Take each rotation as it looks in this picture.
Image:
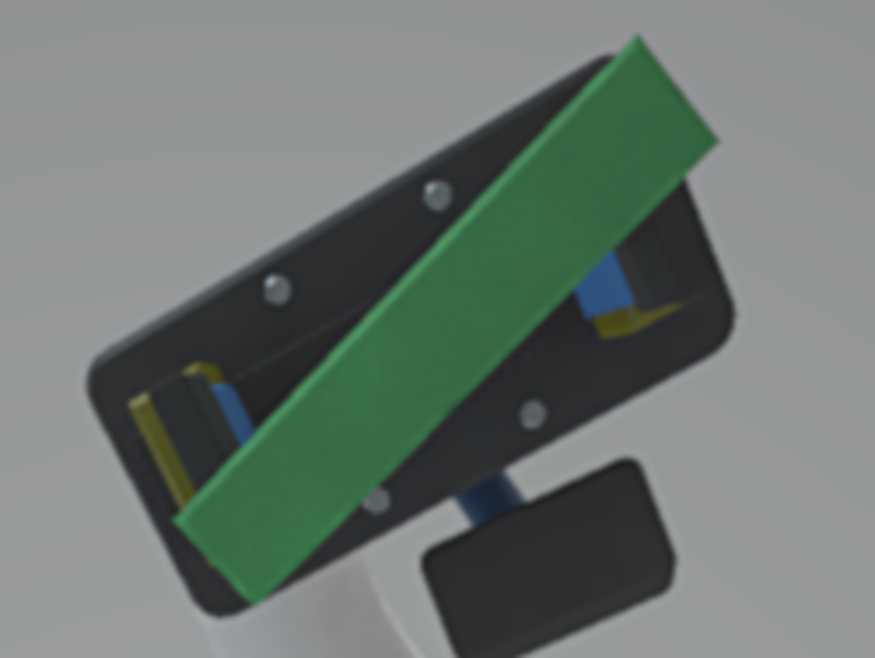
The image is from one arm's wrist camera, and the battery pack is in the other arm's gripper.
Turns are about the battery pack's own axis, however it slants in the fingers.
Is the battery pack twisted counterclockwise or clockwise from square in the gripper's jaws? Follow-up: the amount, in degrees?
16° counterclockwise
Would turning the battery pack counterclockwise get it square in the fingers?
No
